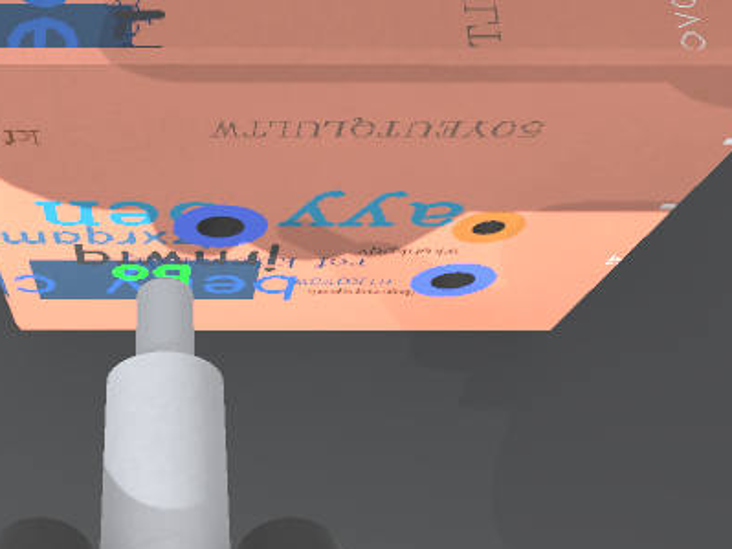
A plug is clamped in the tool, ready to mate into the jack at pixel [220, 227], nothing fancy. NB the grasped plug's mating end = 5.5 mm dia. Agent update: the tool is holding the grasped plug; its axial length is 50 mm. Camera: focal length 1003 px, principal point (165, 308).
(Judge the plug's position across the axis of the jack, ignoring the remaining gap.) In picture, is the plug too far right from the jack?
No

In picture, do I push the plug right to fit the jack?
Yes

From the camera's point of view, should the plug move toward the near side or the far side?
Toward the far side.

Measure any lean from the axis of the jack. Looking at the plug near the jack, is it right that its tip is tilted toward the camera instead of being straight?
No

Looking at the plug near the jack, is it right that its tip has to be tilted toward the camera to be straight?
Yes

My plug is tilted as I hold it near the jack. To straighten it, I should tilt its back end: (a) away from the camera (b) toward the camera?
a
